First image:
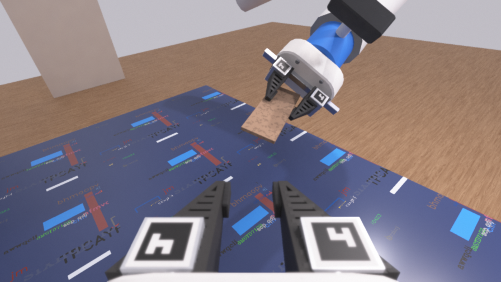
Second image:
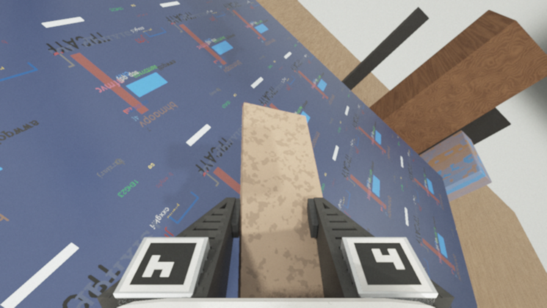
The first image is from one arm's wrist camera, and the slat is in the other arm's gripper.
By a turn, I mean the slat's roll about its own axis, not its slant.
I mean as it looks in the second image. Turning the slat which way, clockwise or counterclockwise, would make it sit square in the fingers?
Counterclockwise
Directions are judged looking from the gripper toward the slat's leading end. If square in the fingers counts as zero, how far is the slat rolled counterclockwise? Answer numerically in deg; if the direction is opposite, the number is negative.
-18.4
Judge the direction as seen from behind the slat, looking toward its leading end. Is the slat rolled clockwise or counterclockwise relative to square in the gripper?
Clockwise
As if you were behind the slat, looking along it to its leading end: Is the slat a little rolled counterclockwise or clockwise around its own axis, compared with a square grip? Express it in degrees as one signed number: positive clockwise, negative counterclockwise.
+18.4
